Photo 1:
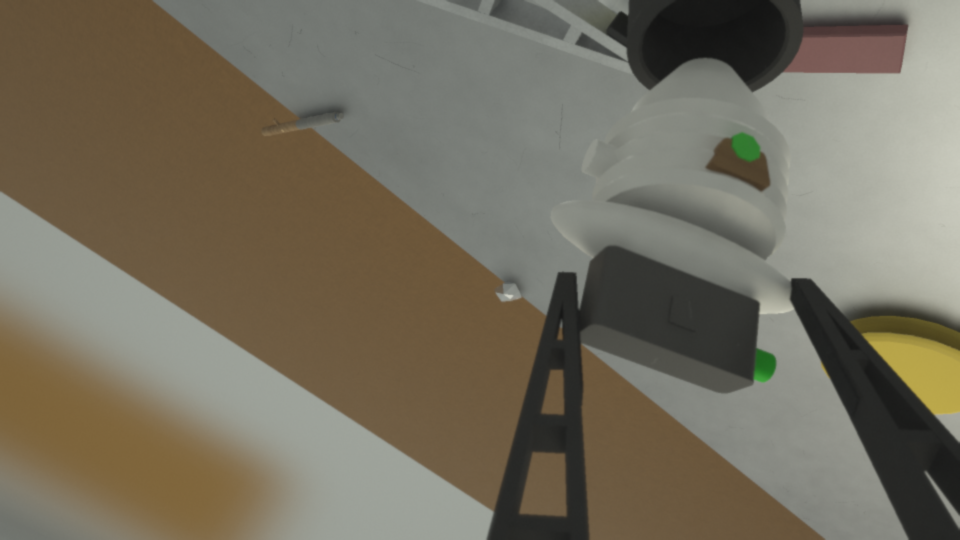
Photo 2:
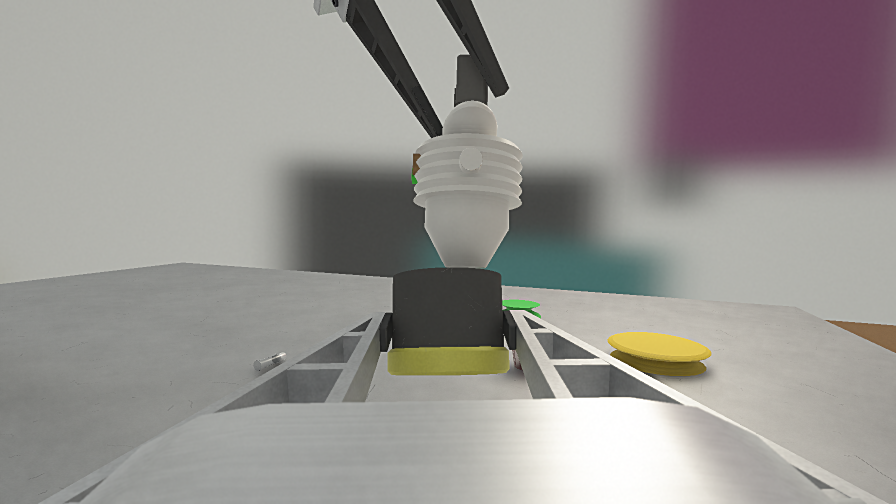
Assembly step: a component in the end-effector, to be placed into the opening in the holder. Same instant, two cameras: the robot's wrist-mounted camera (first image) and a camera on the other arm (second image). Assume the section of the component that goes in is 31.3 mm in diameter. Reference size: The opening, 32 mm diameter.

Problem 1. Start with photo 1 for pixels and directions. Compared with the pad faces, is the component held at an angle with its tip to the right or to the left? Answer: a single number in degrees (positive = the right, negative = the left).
11.2

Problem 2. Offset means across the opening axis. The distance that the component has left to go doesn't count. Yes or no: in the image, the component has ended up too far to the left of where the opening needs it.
Yes

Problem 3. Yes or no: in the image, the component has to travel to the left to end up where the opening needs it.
No

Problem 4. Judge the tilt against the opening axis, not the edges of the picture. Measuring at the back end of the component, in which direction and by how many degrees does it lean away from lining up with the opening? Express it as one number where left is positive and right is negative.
+7.1°

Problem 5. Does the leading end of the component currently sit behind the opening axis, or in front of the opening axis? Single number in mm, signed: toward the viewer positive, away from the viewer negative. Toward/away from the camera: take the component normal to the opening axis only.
-6.9

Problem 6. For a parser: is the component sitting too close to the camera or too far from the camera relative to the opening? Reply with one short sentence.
It is too far from the camera.

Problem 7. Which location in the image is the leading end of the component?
x=703, y=81

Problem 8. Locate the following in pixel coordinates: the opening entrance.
x=711, y=46

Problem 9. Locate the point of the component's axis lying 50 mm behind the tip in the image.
x=677, y=258

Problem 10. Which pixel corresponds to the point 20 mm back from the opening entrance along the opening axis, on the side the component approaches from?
x=714, y=112

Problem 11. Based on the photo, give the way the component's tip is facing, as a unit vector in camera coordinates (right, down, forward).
[0.26, -0.86, 0.43]

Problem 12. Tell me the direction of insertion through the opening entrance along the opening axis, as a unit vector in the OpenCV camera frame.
[0.13, -0.88, 0.46]

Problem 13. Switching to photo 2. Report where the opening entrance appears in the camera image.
x=447, y=277

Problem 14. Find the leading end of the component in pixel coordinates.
x=465, y=267

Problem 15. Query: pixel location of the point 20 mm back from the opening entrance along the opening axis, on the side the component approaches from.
x=446, y=224

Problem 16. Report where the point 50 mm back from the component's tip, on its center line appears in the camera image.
x=469, y=136

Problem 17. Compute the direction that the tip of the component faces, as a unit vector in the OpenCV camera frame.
[-0.03, 0.99, -0.10]

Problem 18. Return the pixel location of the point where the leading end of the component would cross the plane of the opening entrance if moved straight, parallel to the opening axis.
x=465, y=278

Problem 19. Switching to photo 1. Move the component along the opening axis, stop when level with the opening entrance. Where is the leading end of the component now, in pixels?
x=703, y=69
